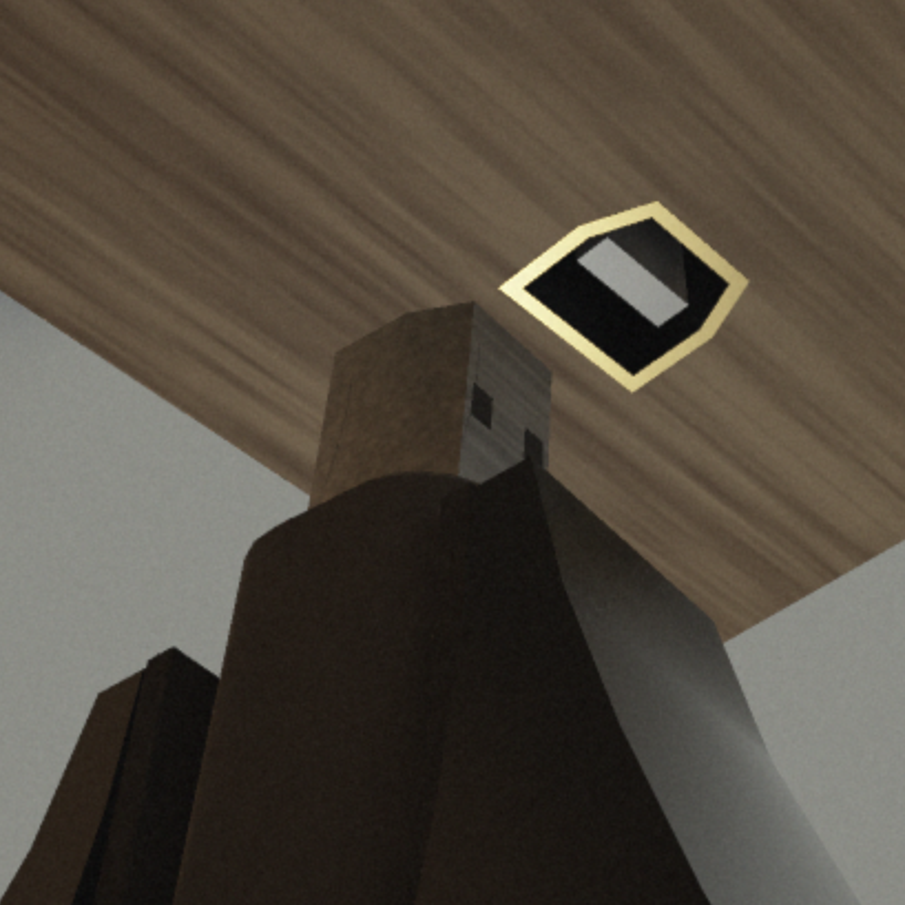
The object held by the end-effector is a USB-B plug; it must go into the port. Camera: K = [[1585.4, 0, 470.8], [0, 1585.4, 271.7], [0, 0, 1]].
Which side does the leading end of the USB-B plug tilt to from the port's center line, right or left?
right
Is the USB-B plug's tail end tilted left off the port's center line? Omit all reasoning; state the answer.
yes
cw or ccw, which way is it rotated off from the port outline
cw
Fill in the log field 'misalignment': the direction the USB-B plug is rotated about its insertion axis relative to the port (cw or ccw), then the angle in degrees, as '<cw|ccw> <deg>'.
cw 7
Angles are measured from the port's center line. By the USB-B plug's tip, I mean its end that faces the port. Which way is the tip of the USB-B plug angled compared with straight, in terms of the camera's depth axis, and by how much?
Toward the camera, 5°
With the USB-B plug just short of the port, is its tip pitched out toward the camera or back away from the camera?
Out toward the camera
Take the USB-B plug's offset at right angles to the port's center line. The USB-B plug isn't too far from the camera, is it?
No, it isn't.
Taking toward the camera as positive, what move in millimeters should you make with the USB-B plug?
-4.6 mm
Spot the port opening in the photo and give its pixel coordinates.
[633, 292]
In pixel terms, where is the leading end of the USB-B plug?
[452, 365]
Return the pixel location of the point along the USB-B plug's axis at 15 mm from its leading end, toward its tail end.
[423, 643]
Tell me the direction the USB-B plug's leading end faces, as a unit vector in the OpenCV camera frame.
[0.07, -0.69, 0.72]
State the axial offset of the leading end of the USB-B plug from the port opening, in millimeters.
10.9
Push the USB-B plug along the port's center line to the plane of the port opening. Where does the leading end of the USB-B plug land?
[462, 224]
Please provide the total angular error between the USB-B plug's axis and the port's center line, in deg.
6
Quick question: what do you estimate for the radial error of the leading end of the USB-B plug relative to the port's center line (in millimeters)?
10.1
